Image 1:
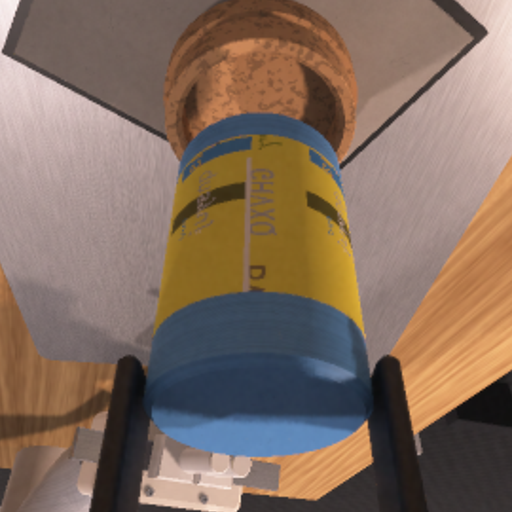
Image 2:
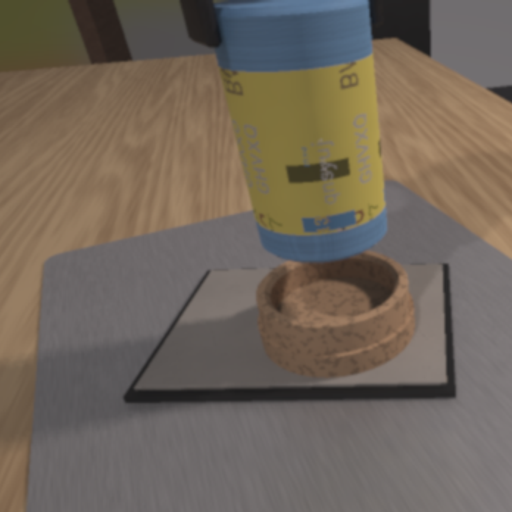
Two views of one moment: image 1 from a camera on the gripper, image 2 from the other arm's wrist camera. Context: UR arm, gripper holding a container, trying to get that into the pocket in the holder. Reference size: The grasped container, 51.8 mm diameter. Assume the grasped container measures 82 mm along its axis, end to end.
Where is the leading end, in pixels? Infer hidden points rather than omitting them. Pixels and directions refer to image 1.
(259, 177)

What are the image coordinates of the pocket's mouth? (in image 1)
(260, 130)

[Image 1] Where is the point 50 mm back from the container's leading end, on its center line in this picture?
(258, 302)

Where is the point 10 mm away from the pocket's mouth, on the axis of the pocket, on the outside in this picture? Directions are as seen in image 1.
(260, 148)

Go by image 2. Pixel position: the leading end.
(325, 235)

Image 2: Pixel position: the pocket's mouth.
(332, 283)

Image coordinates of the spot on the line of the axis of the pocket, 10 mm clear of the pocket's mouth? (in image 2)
(329, 263)

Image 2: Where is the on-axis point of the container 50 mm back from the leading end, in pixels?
(304, 105)

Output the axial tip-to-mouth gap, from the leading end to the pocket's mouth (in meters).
0.0236 m

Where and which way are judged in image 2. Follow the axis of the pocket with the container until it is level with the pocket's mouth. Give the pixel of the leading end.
(332, 284)

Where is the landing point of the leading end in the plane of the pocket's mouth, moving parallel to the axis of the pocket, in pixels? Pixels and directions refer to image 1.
(259, 132)

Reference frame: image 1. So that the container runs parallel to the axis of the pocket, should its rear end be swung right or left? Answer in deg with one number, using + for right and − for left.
0

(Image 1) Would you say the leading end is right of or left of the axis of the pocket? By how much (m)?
left, 0.0003 m
